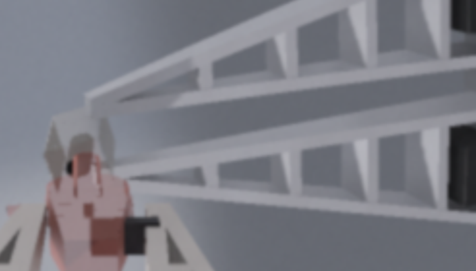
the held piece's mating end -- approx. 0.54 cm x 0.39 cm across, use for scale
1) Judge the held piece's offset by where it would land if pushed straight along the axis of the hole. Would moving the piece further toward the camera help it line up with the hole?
No

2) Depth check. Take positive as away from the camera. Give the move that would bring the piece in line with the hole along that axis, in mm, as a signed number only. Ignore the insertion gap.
+5

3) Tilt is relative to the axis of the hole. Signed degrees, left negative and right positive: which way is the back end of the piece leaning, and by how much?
+3°

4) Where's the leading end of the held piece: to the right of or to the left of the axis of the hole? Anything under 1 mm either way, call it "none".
Right

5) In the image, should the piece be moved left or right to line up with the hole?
Left

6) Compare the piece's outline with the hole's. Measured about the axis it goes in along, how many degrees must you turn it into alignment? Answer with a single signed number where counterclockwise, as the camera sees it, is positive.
+17 degrees

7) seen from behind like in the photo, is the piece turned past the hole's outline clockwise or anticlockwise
clockwise

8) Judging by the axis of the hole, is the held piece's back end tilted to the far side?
No

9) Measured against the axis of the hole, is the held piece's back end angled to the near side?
Yes

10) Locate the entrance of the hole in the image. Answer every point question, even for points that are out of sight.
(78, 168)

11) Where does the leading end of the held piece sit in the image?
(86, 160)

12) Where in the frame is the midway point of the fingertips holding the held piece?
(95, 214)

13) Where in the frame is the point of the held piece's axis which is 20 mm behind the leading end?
(88, 194)

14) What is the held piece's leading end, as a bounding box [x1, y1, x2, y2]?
[73, 151, 99, 170]

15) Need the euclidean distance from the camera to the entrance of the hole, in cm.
19.8 cm

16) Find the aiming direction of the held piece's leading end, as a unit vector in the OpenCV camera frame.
[-0.16, -0.33, 0.93]

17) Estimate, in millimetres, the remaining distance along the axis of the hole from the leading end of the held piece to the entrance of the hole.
8 mm

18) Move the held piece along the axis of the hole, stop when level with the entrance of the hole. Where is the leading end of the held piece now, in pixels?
(88, 146)
